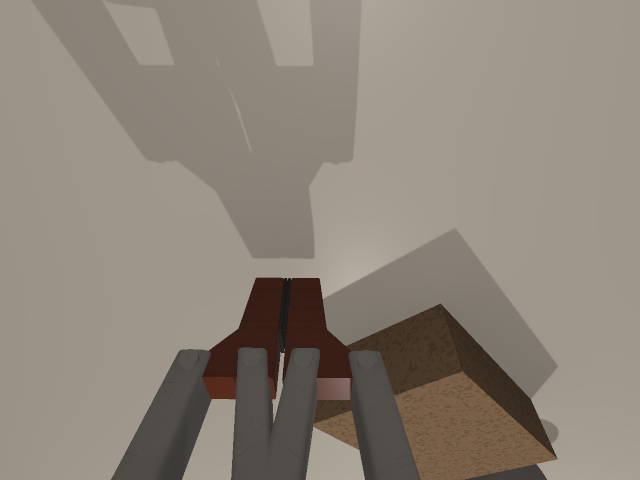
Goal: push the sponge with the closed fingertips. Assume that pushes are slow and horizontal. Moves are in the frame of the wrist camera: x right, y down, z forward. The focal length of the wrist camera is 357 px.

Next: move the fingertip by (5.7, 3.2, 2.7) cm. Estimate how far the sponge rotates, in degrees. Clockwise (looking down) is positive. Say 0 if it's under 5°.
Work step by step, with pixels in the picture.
The push goes from (288, 290) to (441, 362).
In the picture, it goes mostly right.
The center of mass is at (435, 410). Projected to the push's height, it's at (432, 399).
The push's line passes above the center of mass.
Pushing right, above the center of mass, turns it clockwise.
Answer: 19
